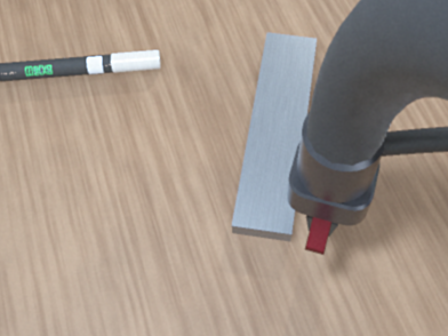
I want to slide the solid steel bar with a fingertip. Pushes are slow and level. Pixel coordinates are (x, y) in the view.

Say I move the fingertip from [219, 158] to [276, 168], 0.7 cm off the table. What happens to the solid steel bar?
It slides, and turns counterclockwise by about 20° (seen from above).
